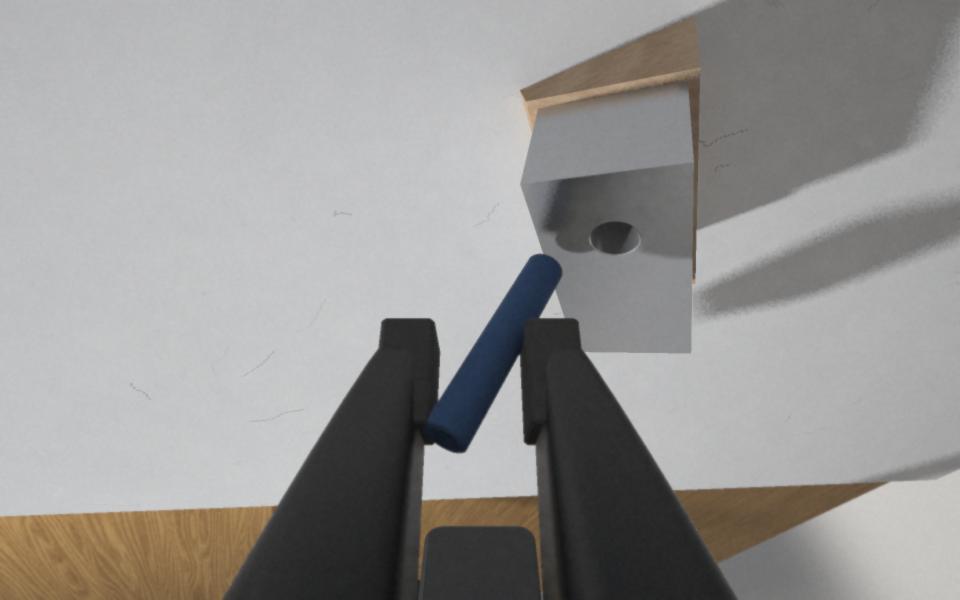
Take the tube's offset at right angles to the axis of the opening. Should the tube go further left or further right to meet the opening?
right
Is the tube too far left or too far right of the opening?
left
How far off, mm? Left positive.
15 mm
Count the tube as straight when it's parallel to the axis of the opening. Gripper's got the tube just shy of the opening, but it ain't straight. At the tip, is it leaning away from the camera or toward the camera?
Away
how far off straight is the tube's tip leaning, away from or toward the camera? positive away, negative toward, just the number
+8°
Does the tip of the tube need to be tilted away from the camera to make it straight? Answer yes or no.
no
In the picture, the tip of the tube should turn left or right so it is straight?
left
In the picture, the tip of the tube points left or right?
right
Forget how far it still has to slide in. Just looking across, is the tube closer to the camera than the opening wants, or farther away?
farther away
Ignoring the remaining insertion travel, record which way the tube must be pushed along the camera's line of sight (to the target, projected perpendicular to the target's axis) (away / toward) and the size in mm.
Toward, 3 mm
